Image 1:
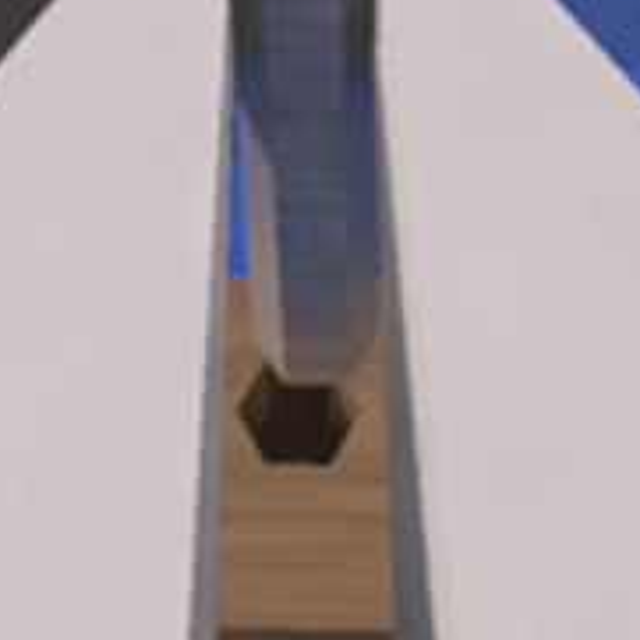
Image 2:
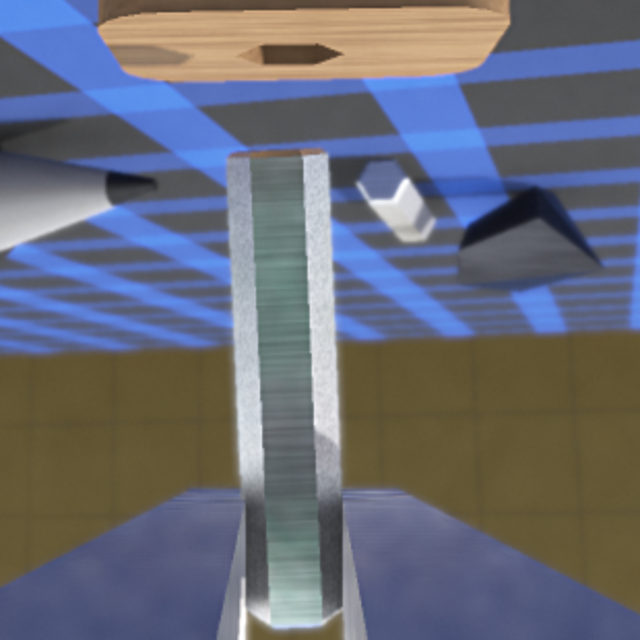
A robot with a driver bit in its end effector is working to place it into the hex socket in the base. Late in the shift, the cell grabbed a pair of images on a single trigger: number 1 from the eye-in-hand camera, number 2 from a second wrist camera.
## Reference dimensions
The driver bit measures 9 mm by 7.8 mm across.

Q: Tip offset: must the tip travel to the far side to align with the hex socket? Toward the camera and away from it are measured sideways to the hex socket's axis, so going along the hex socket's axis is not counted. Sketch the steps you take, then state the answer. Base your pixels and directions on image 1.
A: Image 1: tip at [316, 340], hex socket at [298, 411]
Image 2: tip at [276, 149], hex socket at [289, 55]
Let g be the gap along the axis, d the offset away from image 1's camera, and s the offset to the right in image 1
s ≈ 1.3 mm
In image 1 it looks 4.9 mm out along the axis: 0.38 g + 0.93 d - 0.01 s = 4.9
In image 2 it looks 8.2 mm out along the axis: 0.98 g + 0.22 d = 8.2
Solving: g = 7.9 mm, d = 2.1 mm
Answer: No
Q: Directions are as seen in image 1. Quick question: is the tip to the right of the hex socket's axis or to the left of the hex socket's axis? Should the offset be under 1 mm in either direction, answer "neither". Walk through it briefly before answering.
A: Tip at [316, 340], hex socket at [298, 411]
Gap along the axis ≈ 7.9 mm
Pushed straight in, it lands at [315, 384]
Its miss has a component of 17.7 px right
Scale that way ≈ 13.35 px/mm
Offset = 17.7 / 13.35 = 1.3 mm
Answer: Right
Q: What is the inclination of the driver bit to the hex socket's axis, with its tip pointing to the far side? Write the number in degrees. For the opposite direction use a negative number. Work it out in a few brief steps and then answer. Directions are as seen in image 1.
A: If it were straight, the driver bit would be seen about 24° from end-on
It's seen about 34° from end-on
Its rear end leans 34 - 24 = 10° to the far side, so its tip points to the near side
Answer: -10
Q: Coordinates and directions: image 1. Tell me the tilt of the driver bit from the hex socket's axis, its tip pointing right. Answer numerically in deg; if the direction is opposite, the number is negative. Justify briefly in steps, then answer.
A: Tip at [316, 340]
30 mm back along its center line: [306, 58]
If it were straight, that would be at [318, 125]
The difference has a component of 12.2 px left
At about 16.53 px/mm, that's 12.2 / 16.53 = 0.7 mm
Its rear end leans asin(0.7 / 30) = 1° that way, so its tip points right
Answer: 1
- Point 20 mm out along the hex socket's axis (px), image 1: [297, 291]
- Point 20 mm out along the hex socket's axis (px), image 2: [294, 286]
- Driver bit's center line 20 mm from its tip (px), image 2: [286, 376]
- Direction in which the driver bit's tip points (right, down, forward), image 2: [-0.04, -1.00, -0.05]
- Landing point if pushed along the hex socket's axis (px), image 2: [274, 60]
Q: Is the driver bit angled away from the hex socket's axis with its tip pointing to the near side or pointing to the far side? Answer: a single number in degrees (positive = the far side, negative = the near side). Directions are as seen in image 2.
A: -10
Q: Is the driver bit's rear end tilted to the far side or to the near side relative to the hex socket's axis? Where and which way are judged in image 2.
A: Far side
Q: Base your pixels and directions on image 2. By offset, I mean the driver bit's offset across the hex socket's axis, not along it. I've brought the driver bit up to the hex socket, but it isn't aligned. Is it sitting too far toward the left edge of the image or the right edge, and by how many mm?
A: The left edge, 1.3 mm
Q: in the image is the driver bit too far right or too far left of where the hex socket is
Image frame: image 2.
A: too far left
